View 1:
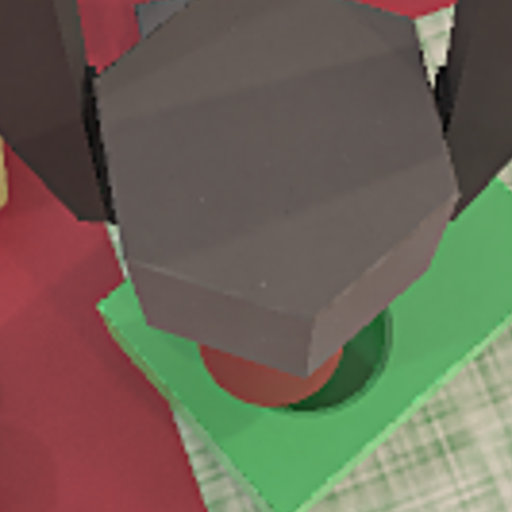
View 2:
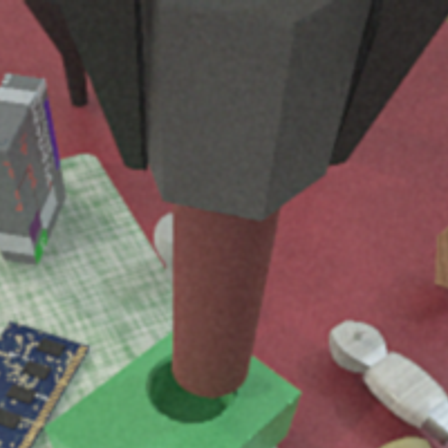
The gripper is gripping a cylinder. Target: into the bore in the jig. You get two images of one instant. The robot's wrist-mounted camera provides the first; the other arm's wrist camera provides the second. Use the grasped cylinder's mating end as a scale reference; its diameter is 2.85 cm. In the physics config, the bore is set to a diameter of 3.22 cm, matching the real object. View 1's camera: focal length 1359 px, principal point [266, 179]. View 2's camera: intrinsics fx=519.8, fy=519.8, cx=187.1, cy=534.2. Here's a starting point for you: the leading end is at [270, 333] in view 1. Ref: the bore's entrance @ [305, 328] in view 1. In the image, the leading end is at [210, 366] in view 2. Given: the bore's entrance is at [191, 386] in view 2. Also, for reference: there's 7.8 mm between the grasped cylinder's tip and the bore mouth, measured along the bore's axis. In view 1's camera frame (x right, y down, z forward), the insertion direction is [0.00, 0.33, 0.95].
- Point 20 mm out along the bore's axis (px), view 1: [308, 304]
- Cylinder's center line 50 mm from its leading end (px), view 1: [271, 263]
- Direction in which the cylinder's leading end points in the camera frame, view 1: [0.00, 0.33, 0.95]
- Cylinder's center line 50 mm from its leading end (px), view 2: [222, 243]
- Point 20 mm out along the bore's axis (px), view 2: [193, 348]
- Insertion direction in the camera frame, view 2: [-0.03, 0.39, 0.92]
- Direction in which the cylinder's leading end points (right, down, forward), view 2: [-0.03, 0.39, 0.92]
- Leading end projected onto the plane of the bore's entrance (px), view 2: [209, 380]
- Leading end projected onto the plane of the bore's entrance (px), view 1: [270, 341]
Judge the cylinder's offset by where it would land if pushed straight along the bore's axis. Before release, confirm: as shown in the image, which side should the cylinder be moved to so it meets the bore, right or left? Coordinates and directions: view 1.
Right
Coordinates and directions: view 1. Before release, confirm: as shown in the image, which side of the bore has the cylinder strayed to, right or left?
Left
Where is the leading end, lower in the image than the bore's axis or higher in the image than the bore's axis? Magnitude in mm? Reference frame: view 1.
Lower, 2.6 mm
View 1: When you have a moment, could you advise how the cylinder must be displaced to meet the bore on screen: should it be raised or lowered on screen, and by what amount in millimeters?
Raised, 2.6 mm
